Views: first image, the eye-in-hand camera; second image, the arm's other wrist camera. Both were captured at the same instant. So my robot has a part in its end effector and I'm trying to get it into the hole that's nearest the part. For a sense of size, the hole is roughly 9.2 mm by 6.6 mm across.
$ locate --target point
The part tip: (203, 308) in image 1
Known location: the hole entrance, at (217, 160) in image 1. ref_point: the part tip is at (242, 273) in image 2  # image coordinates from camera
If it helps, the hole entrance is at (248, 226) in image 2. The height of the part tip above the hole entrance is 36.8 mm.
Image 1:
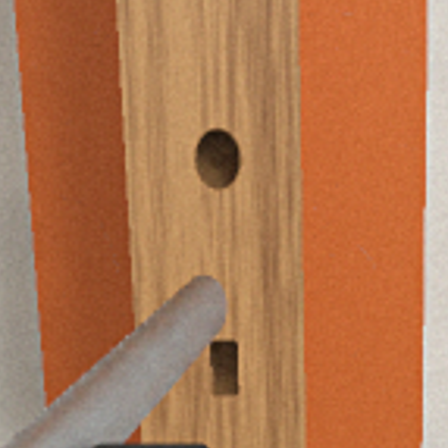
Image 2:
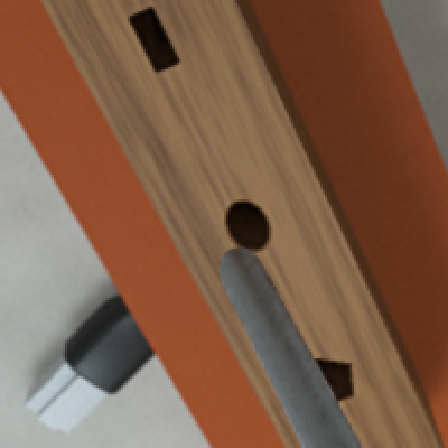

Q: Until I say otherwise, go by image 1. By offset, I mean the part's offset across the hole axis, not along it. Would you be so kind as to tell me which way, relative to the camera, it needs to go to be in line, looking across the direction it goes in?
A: Toward the camera
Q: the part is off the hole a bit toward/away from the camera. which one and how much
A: away, 9.6 mm
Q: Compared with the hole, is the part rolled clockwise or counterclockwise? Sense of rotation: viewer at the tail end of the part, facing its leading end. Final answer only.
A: Clockwise
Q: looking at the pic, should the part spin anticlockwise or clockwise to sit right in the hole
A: anticlockwise
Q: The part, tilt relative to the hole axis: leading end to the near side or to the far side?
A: Far side
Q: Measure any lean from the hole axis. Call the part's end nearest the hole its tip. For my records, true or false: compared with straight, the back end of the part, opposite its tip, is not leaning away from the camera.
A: True
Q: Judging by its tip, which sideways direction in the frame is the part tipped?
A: Right
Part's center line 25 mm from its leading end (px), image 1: (160, 351)
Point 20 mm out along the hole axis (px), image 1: (212, 198)
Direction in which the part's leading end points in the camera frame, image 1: [0.28, -0.20, 0.94]
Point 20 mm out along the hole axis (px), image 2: (257, 280)
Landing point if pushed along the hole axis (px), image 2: (228, 173)
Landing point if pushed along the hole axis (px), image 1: (213, 223)
